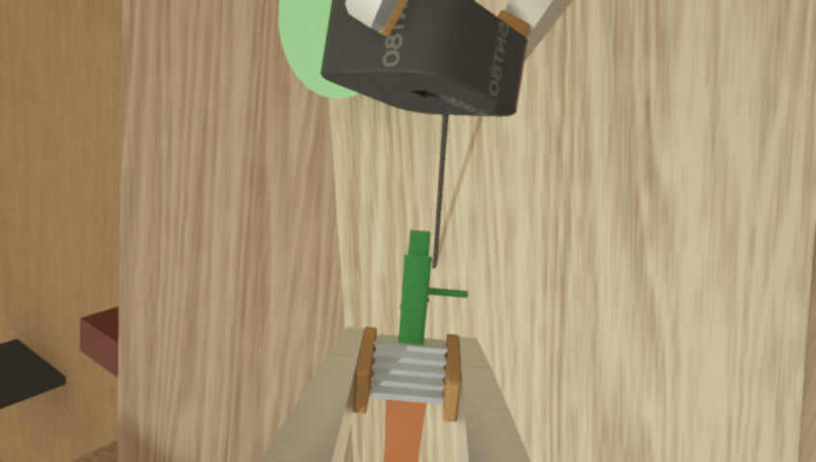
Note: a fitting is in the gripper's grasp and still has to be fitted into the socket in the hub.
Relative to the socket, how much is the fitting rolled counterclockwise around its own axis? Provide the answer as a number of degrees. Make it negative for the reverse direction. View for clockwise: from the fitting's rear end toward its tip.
-34
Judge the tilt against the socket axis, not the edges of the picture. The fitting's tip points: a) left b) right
a
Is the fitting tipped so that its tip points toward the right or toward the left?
Its tip points toward the left.
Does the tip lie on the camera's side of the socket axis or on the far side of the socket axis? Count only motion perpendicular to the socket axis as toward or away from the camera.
camera's side
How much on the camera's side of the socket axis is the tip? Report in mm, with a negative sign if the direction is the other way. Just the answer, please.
11
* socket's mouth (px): (426, 94)
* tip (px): (420, 231)
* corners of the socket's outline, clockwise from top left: (409, 90), (426, 90), (443, 98), (425, 98)
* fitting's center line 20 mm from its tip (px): (411, 333)
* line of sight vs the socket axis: 79°
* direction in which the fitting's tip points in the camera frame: [0.08, -1.00, 0.05]
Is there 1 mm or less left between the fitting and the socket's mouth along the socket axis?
no
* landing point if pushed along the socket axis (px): (443, 86)
